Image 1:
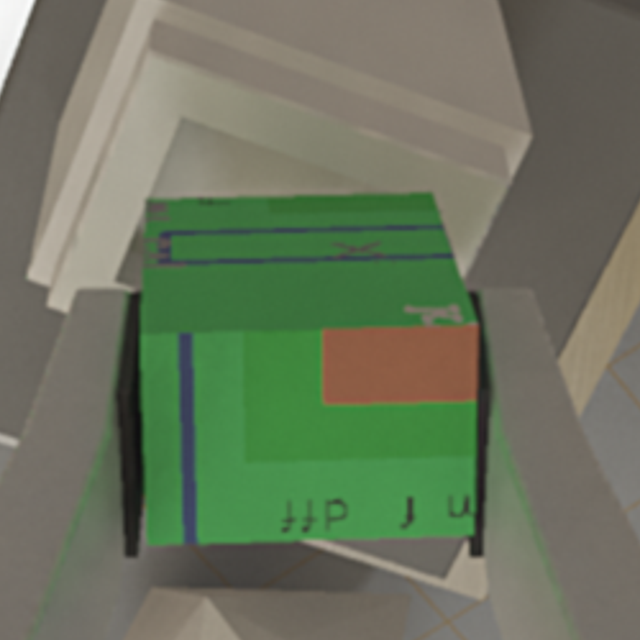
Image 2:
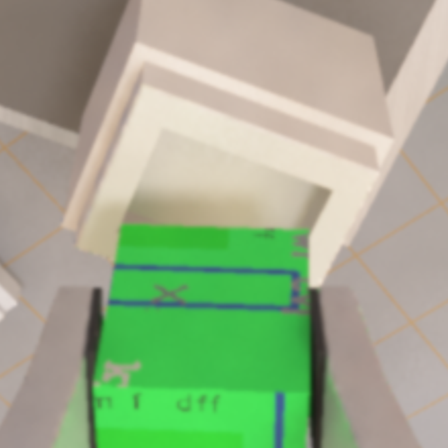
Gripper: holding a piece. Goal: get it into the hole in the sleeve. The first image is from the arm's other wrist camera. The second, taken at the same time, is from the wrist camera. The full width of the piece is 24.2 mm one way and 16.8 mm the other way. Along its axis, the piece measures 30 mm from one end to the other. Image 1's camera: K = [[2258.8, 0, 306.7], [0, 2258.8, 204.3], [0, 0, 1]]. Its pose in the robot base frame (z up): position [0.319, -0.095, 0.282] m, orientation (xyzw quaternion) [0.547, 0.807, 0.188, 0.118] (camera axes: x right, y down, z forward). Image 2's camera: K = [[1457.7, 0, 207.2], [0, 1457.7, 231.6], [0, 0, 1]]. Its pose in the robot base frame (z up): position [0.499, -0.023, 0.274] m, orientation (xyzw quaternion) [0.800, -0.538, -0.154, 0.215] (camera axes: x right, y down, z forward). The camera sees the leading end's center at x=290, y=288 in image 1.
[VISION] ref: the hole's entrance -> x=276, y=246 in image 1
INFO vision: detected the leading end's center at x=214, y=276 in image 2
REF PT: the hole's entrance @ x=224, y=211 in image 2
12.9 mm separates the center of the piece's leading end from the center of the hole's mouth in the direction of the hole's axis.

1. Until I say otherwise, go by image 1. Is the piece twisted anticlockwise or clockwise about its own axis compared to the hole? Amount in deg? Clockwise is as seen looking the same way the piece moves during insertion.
22° anticlockwise
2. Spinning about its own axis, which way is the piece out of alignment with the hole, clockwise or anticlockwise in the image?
It's out anticlockwise.
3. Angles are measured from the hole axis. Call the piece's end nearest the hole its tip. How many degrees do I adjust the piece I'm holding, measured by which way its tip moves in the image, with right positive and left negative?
2°
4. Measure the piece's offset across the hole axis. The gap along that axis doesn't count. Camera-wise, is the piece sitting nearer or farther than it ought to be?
nearer
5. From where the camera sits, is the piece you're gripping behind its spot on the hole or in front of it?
In front
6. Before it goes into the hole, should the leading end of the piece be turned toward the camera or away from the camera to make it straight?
toward
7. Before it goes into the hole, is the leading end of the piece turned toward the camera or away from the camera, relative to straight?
away
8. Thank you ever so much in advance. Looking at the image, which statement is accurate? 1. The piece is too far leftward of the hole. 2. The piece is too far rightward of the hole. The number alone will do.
2
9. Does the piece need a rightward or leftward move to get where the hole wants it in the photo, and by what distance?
Leftward, 1 mm
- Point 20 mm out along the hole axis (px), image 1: x=277, y=355
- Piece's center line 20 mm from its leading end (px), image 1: x=302, y=381
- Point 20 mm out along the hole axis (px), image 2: x=223, y=290
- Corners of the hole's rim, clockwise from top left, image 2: x=162, y=127, x=333, y=190, x=282, y=290, x=116, y=232
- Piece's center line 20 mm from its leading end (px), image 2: x=206, y=381
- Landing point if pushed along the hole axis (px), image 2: x=215, y=227
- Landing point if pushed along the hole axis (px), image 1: x=288, y=221
